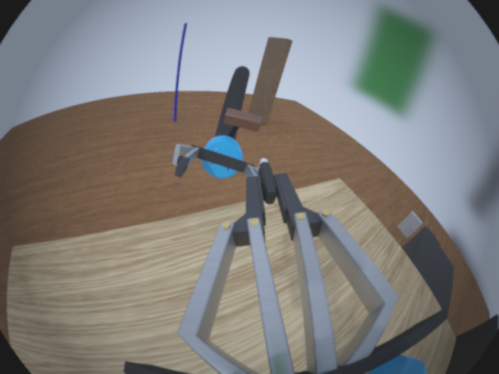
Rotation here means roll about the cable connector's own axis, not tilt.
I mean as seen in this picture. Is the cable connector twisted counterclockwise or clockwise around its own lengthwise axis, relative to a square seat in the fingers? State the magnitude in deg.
clockwise, 18.4°
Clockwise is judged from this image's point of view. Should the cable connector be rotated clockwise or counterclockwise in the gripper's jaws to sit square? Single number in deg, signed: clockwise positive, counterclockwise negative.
-18.4
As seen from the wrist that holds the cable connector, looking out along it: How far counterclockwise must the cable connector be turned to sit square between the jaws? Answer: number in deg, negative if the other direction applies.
18.4
